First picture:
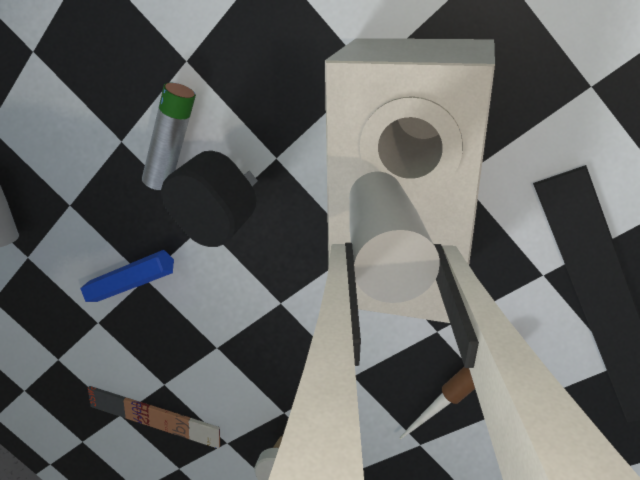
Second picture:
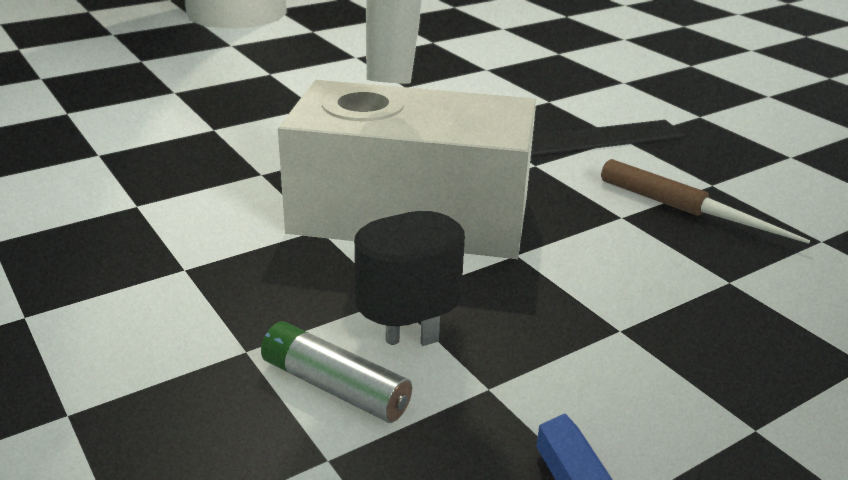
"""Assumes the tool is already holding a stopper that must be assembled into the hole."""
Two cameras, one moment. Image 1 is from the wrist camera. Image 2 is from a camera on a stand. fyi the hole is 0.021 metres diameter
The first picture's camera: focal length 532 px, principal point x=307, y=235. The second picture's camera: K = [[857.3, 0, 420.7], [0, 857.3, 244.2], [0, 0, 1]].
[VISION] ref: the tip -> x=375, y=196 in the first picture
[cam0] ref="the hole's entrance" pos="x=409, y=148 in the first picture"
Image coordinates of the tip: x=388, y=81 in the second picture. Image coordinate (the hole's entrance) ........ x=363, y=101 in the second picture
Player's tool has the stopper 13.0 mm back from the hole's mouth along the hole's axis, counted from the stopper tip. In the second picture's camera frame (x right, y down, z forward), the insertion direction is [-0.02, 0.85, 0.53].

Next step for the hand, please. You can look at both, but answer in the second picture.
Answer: Tilt the stopper's back end 4 degrees left and 17 degrees to the near side, pivoting on its tip. Move the stopper 10.0 mm left and 10.9 mm to the far side. Then slide it straight in.
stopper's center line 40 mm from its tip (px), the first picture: x=394, y=261
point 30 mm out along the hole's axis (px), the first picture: x=396, y=183
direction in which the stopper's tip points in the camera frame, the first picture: [-0.01, -0.48, 0.88]
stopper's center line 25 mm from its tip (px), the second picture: x=393, y=14
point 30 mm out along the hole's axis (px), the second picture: x=362, y=29
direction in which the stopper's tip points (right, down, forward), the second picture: [-0.08, 0.96, 0.26]
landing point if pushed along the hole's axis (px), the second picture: x=388, y=112
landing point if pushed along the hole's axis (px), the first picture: x=382, y=181

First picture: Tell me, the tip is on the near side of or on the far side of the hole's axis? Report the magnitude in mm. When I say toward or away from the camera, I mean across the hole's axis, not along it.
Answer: far side, 14.2 mm

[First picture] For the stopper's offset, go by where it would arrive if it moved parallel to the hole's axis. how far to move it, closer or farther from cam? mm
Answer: closer, 14.2 mm
